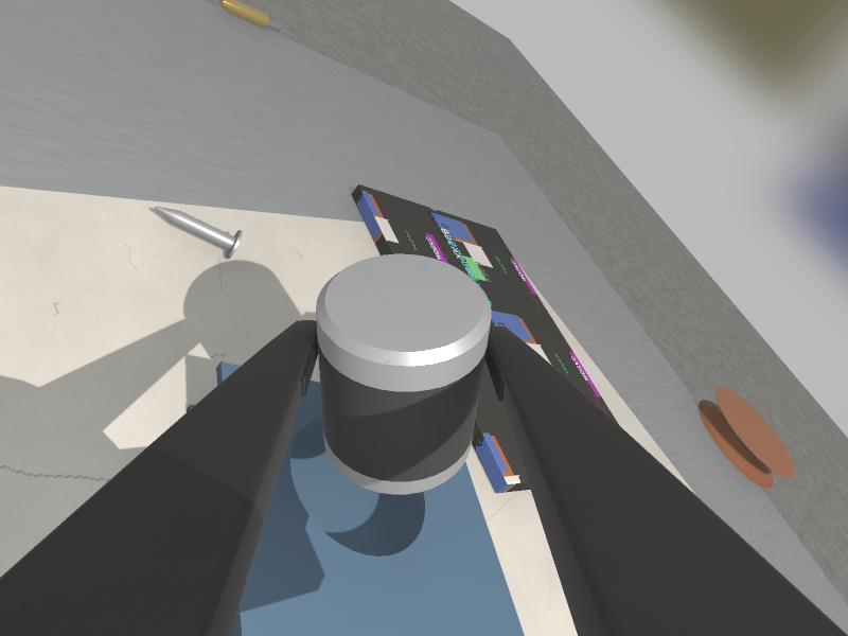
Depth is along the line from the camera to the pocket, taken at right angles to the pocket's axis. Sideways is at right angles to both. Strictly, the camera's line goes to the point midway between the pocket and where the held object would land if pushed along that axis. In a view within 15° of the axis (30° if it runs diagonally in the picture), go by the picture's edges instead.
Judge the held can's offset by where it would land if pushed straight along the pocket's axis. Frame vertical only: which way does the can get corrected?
Toward the bottom
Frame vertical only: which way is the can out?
Toward the top
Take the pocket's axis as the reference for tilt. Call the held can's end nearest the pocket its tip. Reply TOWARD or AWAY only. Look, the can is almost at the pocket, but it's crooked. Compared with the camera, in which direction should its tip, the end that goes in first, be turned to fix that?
TOWARD
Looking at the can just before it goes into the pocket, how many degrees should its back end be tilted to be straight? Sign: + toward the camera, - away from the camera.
-20°
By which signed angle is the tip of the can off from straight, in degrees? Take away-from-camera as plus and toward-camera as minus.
+20°
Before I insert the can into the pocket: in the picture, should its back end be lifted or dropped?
Dropped
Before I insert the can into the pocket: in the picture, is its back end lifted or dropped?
Lifted
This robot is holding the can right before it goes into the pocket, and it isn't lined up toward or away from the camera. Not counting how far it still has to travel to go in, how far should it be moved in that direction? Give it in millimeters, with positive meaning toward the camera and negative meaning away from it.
+1.4 mm
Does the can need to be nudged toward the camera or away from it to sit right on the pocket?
Toward it
